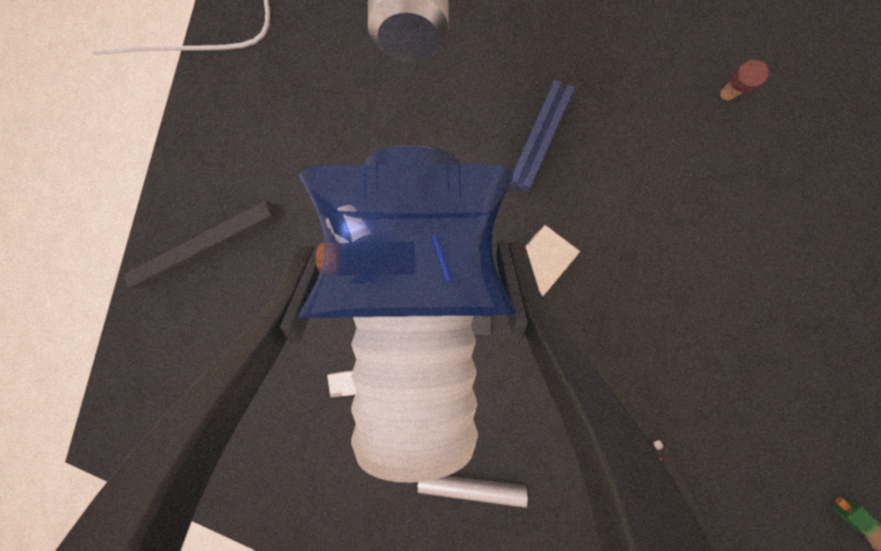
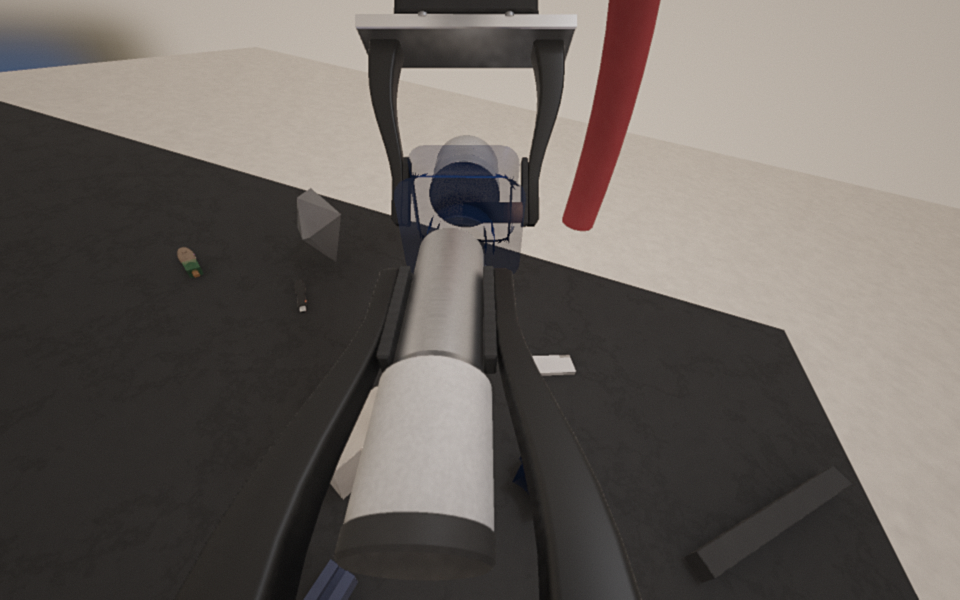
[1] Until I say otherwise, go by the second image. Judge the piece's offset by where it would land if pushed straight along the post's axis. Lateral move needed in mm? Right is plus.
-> -2.5 mm
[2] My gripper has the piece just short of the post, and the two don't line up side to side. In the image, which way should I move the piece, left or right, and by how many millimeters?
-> Left, 2.5 mm
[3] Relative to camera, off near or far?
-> Far
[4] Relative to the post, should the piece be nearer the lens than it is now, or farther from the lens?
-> Nearer
